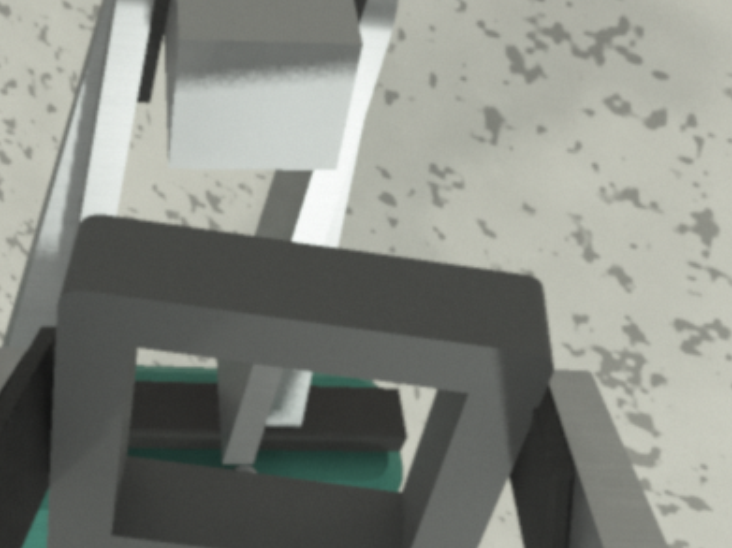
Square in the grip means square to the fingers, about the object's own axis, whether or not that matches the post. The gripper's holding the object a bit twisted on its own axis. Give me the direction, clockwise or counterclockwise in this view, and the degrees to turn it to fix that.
Counterclockwise, 8°
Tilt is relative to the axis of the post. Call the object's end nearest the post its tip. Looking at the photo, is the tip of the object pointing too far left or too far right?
It's pointing too far right.
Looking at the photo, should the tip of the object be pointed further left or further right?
It should be pointed further left.
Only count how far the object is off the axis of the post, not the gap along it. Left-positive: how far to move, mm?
-1 mm
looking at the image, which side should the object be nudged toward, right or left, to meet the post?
right
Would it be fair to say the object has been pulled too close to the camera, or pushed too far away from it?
pushed
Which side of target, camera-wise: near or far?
Far.
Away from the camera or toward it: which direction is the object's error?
Away from the camera.
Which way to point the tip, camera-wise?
Toward the camera.
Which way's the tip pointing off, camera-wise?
Away from the camera.
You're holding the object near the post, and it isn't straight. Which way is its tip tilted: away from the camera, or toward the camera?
away
